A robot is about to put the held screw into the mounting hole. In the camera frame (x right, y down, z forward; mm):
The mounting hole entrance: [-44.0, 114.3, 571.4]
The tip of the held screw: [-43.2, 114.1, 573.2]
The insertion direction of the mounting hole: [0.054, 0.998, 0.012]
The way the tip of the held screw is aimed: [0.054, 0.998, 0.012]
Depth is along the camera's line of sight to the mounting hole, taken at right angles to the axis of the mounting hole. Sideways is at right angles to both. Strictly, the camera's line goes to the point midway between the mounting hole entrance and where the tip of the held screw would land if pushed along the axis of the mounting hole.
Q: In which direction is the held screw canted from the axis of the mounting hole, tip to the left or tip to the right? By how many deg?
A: 0.0°
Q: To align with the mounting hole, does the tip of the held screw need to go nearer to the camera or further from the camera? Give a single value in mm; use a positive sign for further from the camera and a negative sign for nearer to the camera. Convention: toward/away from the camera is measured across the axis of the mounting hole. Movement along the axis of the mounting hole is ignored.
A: -1.7
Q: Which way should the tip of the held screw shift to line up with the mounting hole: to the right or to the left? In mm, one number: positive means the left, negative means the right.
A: +1.0
